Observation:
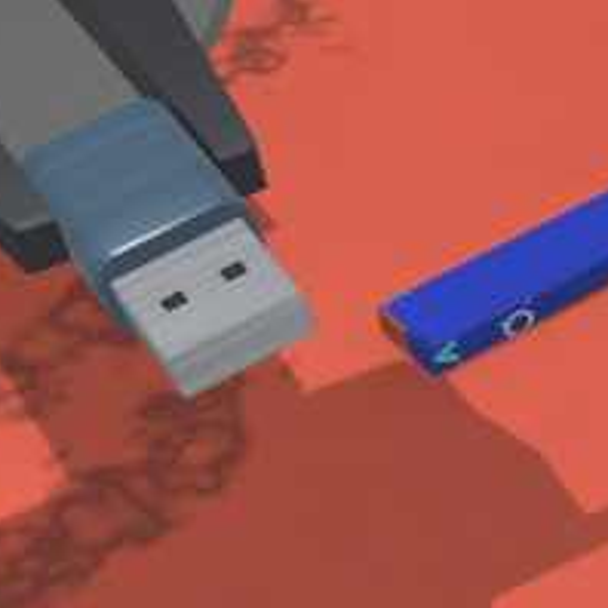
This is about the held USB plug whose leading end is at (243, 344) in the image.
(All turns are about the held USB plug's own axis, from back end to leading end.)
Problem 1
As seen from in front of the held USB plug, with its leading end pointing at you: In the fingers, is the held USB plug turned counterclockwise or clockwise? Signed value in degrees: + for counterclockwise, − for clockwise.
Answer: 7
